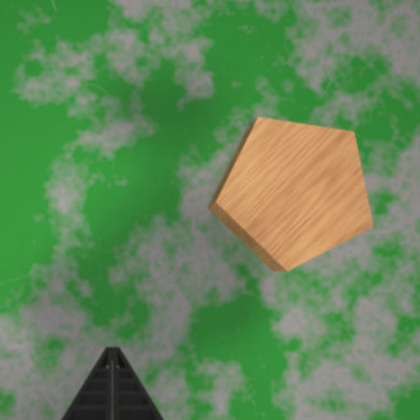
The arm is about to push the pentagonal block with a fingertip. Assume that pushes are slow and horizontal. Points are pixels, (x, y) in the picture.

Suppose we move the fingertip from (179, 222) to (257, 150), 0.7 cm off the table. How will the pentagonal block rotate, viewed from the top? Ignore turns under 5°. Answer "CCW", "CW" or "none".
CW
